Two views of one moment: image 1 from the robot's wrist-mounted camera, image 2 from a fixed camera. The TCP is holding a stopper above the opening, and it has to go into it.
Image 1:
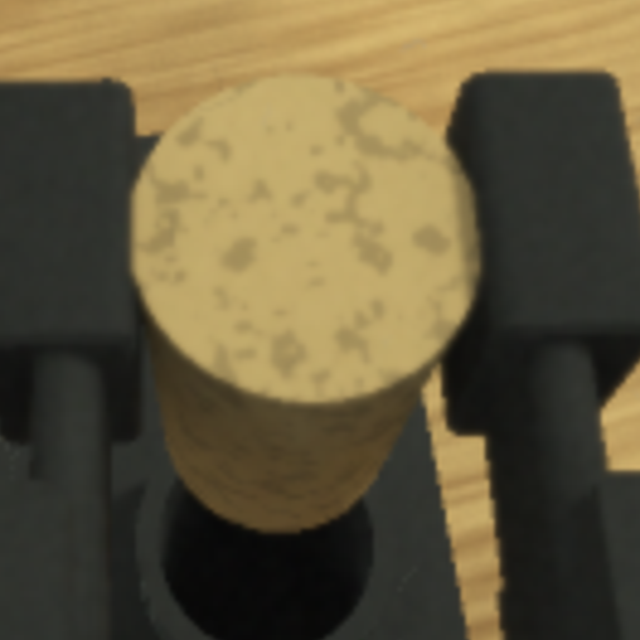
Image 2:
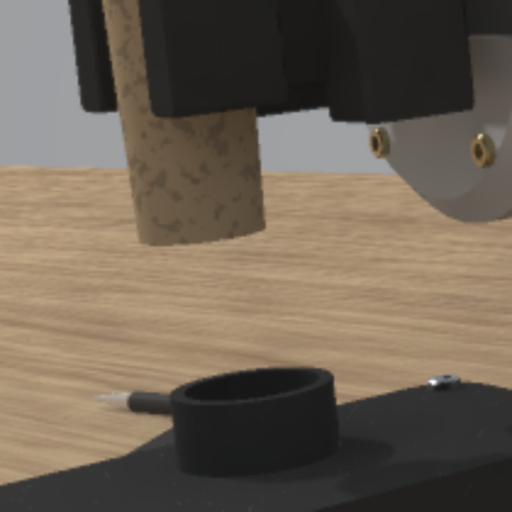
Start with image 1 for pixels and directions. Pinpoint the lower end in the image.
[276, 414]

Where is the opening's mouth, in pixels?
[265, 539]

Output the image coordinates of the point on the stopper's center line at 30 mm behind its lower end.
[297, 276]

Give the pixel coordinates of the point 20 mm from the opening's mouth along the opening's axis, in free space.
[275, 485]

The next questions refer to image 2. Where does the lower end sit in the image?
[202, 234]

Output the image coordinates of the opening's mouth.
[251, 384]

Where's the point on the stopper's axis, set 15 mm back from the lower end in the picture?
[190, 132]

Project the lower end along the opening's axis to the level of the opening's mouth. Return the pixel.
[220, 391]

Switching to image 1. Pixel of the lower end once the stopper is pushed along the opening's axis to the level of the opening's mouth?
[265, 486]

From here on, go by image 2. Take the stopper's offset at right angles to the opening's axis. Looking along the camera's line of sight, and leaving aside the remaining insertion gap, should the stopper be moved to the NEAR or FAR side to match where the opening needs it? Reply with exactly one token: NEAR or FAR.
FAR

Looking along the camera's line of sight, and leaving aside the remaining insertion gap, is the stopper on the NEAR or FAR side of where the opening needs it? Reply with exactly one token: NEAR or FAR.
NEAR
